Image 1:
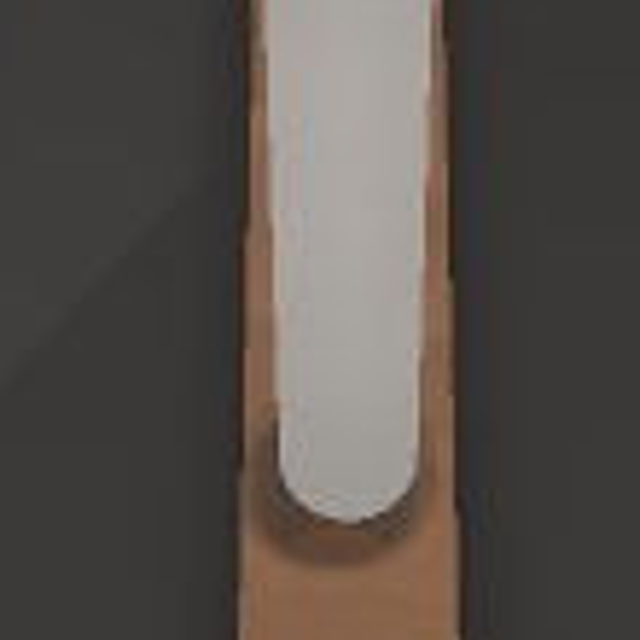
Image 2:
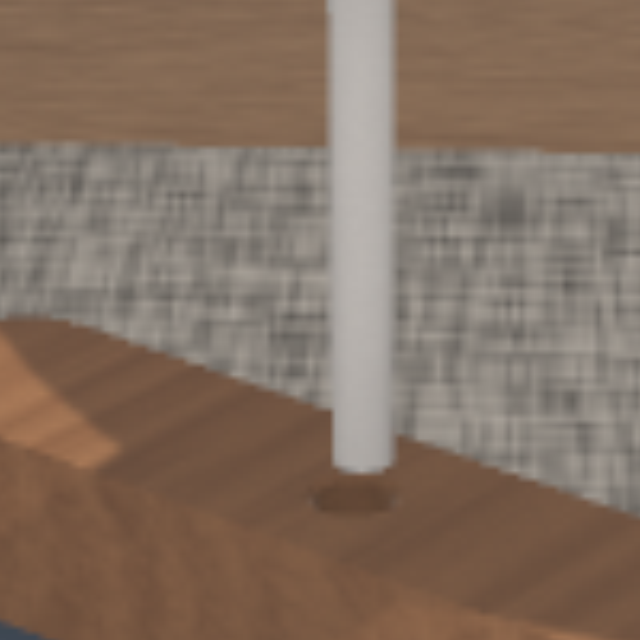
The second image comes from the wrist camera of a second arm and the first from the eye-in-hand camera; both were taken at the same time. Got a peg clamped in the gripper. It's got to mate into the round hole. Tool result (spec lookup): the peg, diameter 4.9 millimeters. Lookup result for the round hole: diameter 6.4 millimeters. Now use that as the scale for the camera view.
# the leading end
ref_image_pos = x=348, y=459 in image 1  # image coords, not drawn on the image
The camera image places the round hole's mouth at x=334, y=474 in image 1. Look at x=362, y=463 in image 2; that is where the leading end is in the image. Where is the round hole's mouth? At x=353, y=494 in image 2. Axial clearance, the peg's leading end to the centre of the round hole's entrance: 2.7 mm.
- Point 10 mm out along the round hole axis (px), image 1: x=334, y=360
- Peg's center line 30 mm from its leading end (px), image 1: x=348, y=67
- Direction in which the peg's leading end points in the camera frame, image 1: [-0.01, 0.56, 0.83]
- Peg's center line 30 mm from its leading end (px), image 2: x=361, y=112
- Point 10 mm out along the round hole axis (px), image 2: x=352, y=381
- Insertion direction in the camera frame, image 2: [-0.05, 0.89, 0.45]
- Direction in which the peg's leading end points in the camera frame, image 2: [-0.05, 0.89, 0.45]
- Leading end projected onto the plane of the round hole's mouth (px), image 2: x=363, y=493
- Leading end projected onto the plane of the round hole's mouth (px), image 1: x=348, y=489
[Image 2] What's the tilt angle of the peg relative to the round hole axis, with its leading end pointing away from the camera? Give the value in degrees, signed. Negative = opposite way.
0.0
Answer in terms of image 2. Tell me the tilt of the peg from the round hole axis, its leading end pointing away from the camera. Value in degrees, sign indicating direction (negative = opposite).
0.0
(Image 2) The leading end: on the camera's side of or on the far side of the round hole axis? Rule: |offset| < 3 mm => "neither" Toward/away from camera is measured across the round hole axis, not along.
neither
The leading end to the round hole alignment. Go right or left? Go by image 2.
Left
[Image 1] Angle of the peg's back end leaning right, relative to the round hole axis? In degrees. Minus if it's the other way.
0.0
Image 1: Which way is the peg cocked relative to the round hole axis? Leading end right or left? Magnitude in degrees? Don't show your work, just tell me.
0.0°
